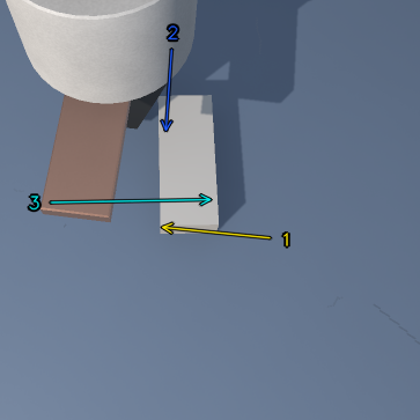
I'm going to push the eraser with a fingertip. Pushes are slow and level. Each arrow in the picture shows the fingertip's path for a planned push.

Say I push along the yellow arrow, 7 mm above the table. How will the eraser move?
It slides, and turns clockwise by about 40° (seen from above).
